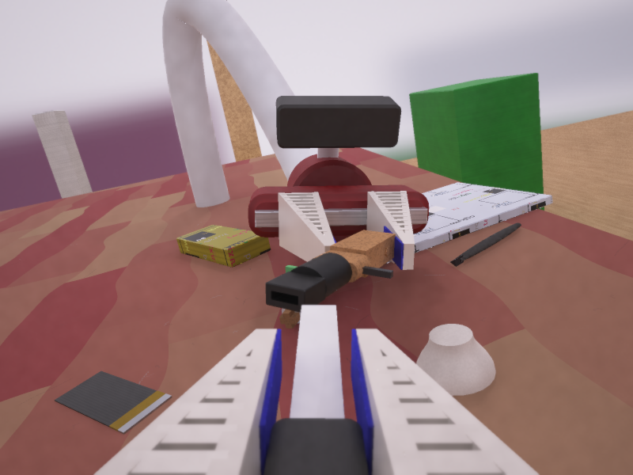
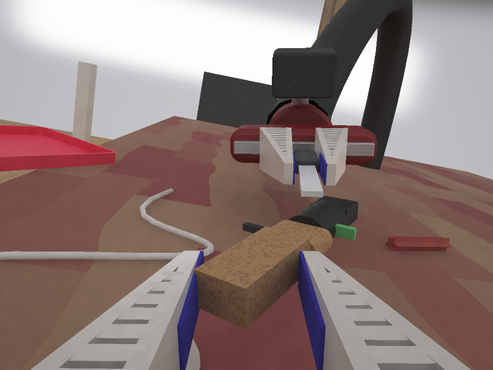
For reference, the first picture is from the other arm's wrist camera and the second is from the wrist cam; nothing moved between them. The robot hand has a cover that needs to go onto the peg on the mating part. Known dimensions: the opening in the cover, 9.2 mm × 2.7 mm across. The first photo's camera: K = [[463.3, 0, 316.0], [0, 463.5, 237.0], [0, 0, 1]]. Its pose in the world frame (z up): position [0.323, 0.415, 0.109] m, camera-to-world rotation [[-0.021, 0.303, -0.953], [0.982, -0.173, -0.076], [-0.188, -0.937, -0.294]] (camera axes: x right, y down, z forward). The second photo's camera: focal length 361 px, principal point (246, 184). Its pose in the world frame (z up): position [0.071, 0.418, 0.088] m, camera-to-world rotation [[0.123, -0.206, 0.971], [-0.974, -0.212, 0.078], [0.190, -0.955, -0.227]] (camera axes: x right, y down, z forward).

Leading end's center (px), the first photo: (284, 297)
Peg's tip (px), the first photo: (318, 309)
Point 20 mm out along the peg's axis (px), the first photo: (319, 282)
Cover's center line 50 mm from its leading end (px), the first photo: (357, 255)
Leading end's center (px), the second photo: (340, 207)
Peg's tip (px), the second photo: (312, 194)
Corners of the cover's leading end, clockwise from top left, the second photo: (324, 195), (358, 201), (357, 219), (323, 212)
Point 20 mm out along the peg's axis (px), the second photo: (315, 210)
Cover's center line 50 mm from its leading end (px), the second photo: (270, 259)
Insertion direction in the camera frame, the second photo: [0.11, -0.26, 0.96]
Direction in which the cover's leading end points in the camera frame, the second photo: [0.57, -0.23, 0.79]
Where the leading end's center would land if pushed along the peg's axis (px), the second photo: (336, 198)
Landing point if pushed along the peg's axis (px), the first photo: (281, 314)
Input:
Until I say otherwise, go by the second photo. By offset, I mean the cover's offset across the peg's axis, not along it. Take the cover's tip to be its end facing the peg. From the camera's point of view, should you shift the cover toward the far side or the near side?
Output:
The near side
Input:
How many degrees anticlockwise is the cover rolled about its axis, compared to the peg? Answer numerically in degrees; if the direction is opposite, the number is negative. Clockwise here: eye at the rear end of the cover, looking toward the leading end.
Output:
0
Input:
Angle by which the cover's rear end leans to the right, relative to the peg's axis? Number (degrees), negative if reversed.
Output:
-27
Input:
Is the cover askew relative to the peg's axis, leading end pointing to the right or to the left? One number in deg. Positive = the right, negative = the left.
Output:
27
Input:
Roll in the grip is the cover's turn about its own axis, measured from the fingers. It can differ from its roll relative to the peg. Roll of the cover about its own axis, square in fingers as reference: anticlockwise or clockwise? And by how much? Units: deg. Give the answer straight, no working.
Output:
0°
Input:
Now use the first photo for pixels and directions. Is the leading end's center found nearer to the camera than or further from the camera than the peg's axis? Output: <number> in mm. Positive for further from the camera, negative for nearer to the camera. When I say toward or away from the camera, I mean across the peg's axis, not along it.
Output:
2.5
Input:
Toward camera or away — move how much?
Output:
2.5 mm toward the camera.
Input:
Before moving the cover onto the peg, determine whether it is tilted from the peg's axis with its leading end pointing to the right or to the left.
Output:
Left
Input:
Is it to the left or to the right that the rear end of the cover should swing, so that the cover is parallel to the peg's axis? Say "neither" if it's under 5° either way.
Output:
Left
